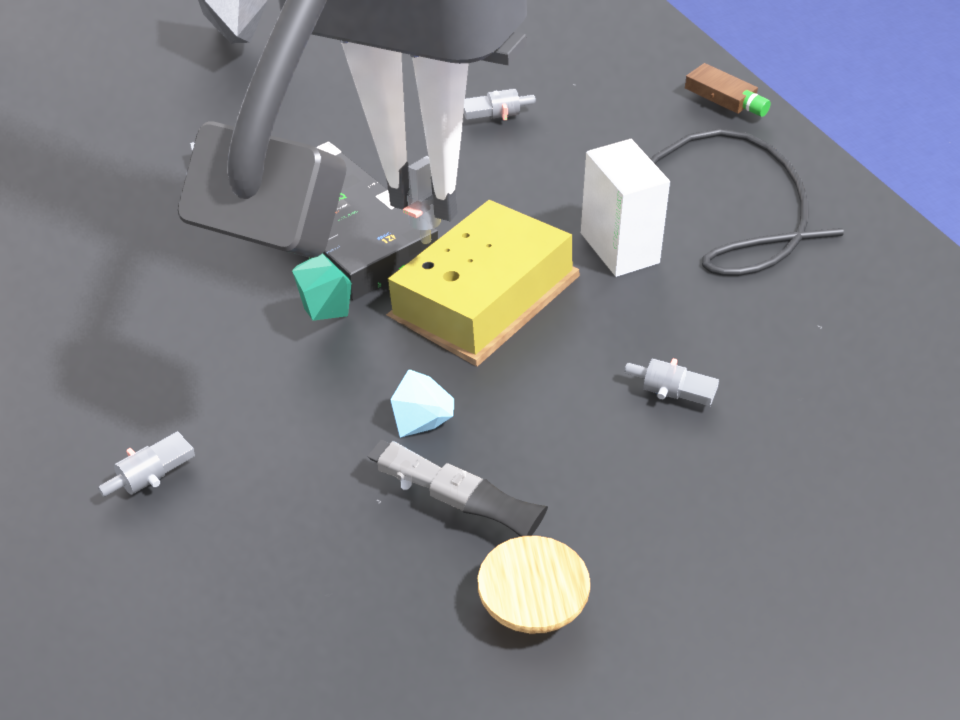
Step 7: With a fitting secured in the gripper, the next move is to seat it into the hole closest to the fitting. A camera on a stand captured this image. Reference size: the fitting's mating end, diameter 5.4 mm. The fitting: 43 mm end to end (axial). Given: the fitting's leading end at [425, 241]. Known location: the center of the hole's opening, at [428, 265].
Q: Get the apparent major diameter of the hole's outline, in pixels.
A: 12 px
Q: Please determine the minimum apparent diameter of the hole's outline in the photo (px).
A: 7 px
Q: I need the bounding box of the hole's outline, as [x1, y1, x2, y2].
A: [422, 261, 434, 269]
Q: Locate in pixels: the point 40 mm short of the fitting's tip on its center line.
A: [421, 169]
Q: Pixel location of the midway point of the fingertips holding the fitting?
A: [423, 209]
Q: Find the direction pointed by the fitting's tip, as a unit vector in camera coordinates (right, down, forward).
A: [0.02, 0.80, 0.60]
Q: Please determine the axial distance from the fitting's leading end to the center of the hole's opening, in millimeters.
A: 15.1 mm
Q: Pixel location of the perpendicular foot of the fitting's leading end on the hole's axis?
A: [425, 241]
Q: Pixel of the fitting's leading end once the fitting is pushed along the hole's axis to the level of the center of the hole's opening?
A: [428, 265]
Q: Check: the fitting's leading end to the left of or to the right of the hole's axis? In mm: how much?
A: Right, 0.1 mm
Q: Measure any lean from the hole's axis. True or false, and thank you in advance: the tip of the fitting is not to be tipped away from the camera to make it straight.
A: False
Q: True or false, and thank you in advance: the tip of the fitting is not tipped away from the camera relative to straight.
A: True
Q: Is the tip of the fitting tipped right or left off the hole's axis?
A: Left
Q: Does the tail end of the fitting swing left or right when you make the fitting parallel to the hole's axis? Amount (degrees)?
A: Left, 2.4°
